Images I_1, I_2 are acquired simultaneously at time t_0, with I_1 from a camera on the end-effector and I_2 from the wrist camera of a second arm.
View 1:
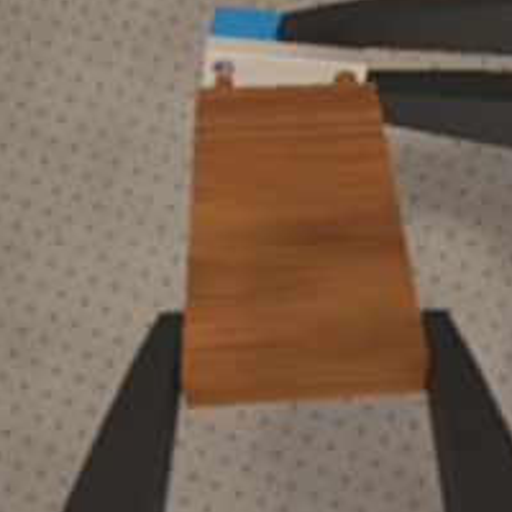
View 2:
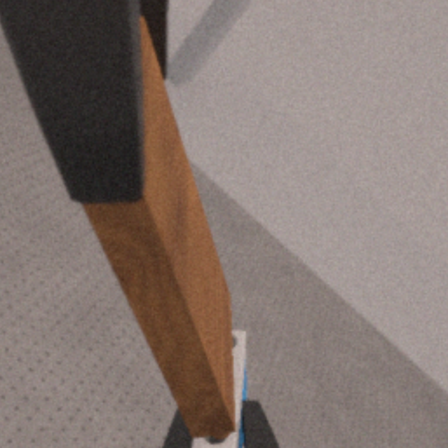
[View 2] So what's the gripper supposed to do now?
Swing the grasped panel's back end 12° to the right and 3° further from the camera, pivoting on its tip. Turn it 6° clockwise, as seen from its back end. Then guide it straight in.
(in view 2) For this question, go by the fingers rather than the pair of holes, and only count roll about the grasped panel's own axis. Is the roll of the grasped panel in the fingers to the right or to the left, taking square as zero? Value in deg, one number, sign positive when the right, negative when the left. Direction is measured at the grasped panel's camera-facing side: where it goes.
0
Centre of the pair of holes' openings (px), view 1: (285, 76)
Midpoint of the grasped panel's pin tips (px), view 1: (284, 78)
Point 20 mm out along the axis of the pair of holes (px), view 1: (283, 124)
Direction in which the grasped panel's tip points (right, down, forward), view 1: [-0.08, -0.64, 0.76]
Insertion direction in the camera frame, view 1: [-0.03, -0.48, 0.88]
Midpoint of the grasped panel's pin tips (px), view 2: (221, 380)
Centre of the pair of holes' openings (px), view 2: (221, 383)
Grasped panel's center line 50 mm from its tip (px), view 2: (151, 193)
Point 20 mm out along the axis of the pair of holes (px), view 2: (218, 316)
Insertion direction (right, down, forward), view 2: [0.01, 0.80, 0.60]
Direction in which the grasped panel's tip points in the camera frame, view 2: [0.21, 0.74, 0.63]
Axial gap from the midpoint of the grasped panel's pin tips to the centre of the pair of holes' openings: 1.2 mm
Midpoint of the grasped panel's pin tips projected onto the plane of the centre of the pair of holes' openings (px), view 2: (221, 383)
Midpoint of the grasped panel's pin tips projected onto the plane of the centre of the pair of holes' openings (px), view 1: (285, 76)
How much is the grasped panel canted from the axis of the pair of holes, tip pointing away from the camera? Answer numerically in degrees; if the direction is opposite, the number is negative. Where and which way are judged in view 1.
-11
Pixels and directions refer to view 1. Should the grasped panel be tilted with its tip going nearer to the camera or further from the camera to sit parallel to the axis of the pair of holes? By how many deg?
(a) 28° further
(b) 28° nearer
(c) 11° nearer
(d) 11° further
d
